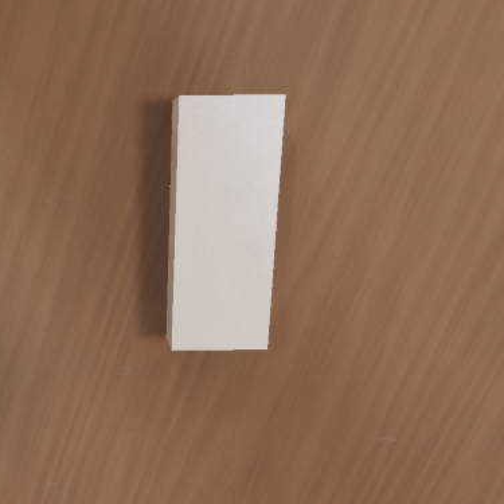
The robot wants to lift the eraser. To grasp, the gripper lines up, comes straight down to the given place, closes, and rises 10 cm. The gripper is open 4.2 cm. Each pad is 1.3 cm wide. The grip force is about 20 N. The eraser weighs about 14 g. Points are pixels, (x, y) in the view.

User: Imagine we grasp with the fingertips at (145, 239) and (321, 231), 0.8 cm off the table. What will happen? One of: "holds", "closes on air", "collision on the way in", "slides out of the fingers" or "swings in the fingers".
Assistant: holds
